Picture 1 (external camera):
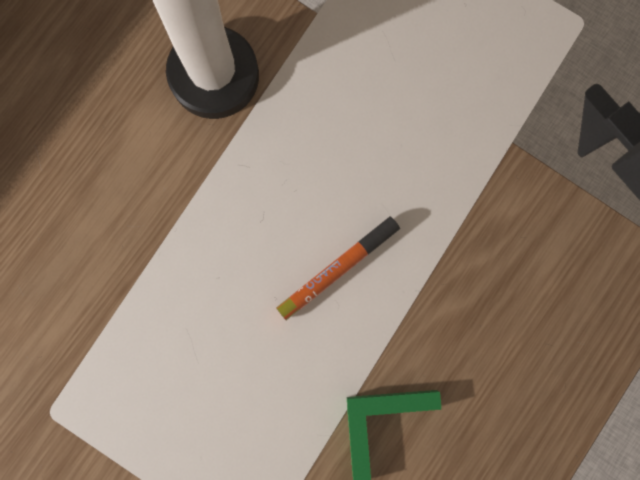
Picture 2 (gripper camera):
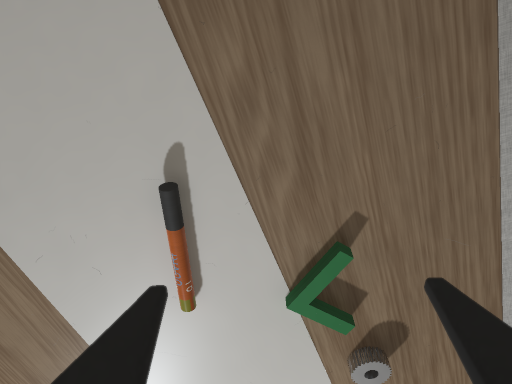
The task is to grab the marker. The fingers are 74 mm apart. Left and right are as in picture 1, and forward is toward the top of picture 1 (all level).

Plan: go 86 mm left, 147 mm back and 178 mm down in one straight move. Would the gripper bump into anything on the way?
No.
